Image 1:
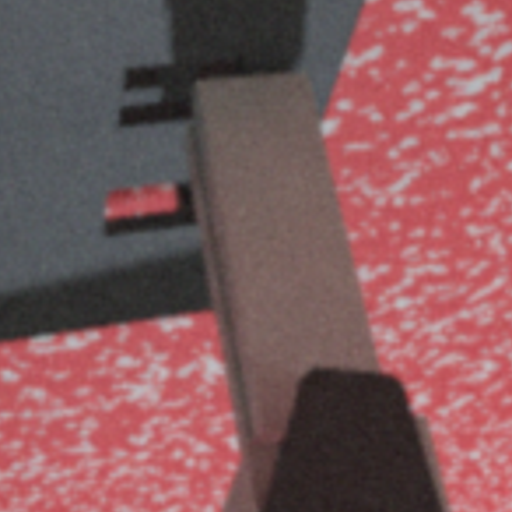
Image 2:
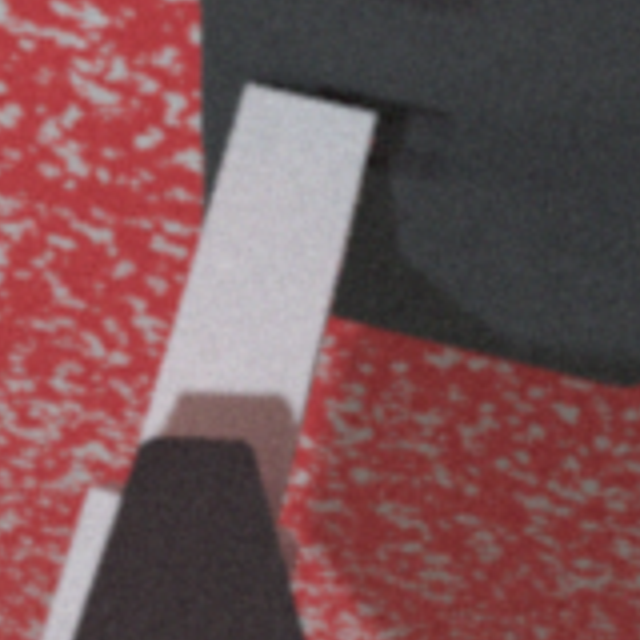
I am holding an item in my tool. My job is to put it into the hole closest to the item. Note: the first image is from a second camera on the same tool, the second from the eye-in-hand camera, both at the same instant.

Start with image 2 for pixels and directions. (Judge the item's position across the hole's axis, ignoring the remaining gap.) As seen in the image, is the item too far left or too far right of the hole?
Too far left
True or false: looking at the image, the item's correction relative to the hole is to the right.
True
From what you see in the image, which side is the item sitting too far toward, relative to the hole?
The left
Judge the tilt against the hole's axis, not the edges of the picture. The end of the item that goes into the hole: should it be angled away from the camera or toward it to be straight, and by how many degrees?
Away from the camera, 3°
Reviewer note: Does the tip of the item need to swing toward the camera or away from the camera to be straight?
The tip needs to swing 3° away from the camera.
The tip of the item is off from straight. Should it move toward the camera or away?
away
